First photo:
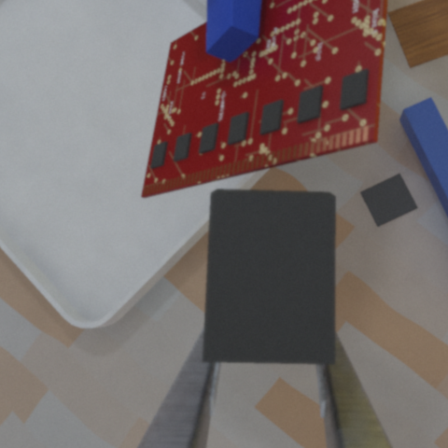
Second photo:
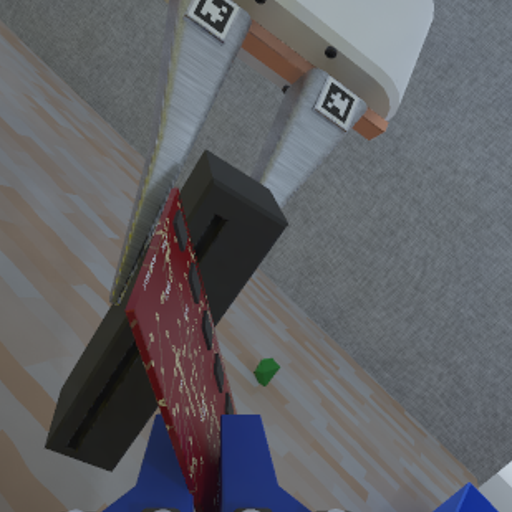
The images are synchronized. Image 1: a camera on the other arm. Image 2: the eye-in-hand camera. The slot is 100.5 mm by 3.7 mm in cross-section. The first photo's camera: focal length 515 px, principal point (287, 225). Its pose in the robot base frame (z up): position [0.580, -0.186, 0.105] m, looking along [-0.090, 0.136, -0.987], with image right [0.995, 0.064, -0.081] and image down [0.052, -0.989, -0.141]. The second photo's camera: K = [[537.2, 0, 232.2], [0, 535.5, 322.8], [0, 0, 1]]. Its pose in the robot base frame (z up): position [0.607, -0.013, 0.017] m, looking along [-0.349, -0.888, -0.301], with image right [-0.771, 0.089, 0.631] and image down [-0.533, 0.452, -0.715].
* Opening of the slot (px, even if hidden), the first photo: (287, 234)
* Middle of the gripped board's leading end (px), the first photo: (233, 176)
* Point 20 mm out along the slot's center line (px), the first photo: (288, 174)
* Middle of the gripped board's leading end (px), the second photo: (217, 347)
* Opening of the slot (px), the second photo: (137, 346)
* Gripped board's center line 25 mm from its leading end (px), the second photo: (213, 400)
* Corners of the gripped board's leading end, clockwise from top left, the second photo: (174, 197), (180, 196), (248, 458), (244, 459)
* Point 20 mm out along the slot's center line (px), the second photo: (134, 383)
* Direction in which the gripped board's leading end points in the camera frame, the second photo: [0.02, -0.51, 0.86]
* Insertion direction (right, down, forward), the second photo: [-0.10, -0.51, 0.86]
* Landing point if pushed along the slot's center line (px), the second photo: (213, 324)
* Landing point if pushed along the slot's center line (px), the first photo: (231, 222)
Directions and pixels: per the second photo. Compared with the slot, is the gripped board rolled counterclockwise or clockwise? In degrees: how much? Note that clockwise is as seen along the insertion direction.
44.7° counterclockwise
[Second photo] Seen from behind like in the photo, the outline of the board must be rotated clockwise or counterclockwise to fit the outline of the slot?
clockwise
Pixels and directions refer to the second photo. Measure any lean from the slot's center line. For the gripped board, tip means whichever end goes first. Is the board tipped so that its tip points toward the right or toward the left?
Its tip points toward the right.
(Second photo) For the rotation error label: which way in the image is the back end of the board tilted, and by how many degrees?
Left, 6.7°
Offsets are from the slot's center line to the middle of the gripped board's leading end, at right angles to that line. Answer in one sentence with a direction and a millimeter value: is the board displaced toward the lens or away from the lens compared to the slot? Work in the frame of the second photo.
It is displaced 7.9 mm toward the lens.
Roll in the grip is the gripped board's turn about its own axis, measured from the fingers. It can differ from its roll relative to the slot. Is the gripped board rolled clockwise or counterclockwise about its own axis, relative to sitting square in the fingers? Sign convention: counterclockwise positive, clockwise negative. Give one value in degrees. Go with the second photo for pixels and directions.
13.5
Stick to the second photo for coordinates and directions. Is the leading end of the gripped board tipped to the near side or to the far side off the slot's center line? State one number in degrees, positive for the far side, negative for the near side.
-0.6
